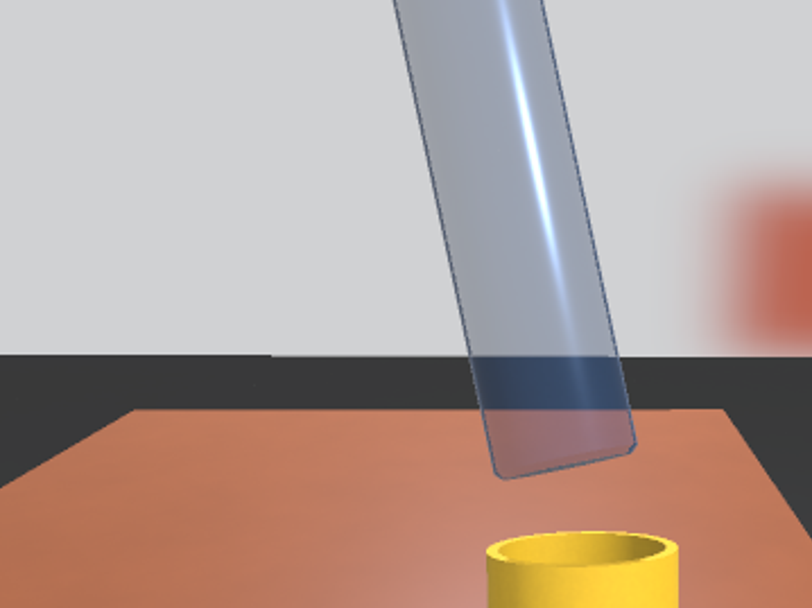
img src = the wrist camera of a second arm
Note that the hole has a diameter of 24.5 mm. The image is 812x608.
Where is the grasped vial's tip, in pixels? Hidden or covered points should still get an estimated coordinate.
[567, 466]

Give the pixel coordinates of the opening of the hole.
[582, 547]

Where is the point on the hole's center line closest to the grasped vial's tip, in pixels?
[581, 464]

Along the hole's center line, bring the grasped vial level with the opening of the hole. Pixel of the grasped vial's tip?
[569, 551]

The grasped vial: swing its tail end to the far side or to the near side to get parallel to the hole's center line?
Near side

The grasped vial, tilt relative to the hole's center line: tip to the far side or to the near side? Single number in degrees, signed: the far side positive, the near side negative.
-7

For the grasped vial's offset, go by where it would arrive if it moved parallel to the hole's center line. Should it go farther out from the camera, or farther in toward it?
Farther out from the camera, 3 mm.

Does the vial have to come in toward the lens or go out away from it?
out

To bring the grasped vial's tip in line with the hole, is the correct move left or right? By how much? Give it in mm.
Right, 2 mm

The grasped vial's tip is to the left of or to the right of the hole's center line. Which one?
Left

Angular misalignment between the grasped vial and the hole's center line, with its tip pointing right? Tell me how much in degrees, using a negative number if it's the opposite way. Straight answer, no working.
+11

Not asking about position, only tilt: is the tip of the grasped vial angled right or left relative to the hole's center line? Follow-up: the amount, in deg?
Right, 11°

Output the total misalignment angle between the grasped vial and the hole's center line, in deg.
13°
